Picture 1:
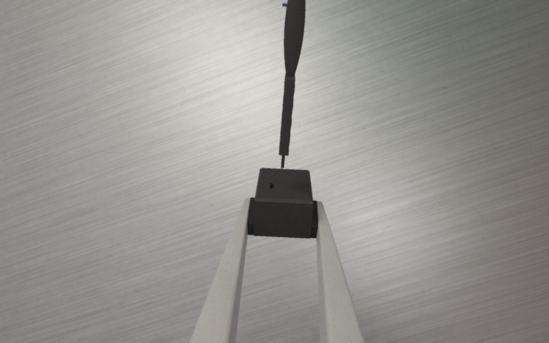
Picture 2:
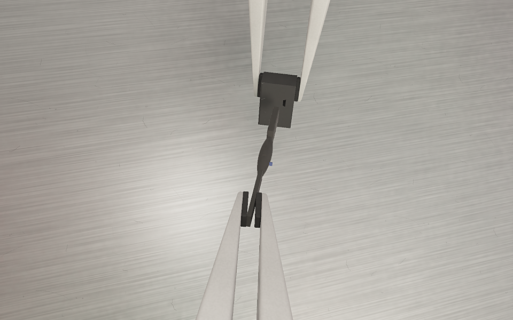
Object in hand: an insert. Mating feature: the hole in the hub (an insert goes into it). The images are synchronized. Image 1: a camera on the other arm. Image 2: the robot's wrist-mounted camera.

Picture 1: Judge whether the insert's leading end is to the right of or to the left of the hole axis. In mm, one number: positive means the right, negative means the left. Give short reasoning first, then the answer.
Tip at (282, 166), hole at (272, 185)
Gap along the axis ≈ 8.8 mm
Pushed straight in, it lands at (281, 186)
Its miss has a component of 9.6 px to the right
Scale that way ≈ 2.5 px/mm
Offset = 9.6 / 2.5 = 3.8 mm
So: 3.8
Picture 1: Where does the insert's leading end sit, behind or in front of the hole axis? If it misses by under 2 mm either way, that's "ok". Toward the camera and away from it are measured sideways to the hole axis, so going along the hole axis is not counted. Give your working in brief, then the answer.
Picture 1: tip at (282, 166), hole at (272, 185)
Picture 2: tip at (277, 109), hole at (284, 103)
Let g be the gap along the axis, d the offset away from picture 1's camera, and s the offset to the right in picture 1
s ≈ 3.8 mm
In picture 1 it looks 7.9 mm out along the axis: 0.91 g + 0.41 d - 0.01 s = 7.9
In picture 2 it looks 4.4 mm out along the axis: 0.51 g + 0.86 d + 0.03 s = 4.4
Solving: g = 8.8 mm, d = -0.3 mm
So: ok
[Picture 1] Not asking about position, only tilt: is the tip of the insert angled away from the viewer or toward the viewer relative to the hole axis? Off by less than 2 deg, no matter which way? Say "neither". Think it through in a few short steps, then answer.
If it were straight, the insert would be seen about 68° from end-on
It's seen about 64° from end-on
Its rear end leans 68 - 64 = 4° toward the viewer, so its tip points away from the viewer
So: Away
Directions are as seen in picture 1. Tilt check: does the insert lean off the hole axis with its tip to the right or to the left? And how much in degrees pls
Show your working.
Tip at (282, 166)
50 mm back along its center line: (293, 33)
If it were straight, that would be at (289, 31)
The difference has a component of 4.7 px to the right
At about 2.93 px/mm, that's 4.7 / 2.93 = 1.6 mm
Its rear end leans asin(1.6 / 50) = 2° that way, so its tip points to the left
So: Left, 2 deg
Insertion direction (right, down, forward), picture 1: [-0.04, 0.92, 0.38]
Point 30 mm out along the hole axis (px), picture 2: (280, 129)
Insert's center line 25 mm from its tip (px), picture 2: (272, 129)
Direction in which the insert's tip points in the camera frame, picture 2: [0.16, -0.57, 0.81]
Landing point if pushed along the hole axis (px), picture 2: (278, 102)
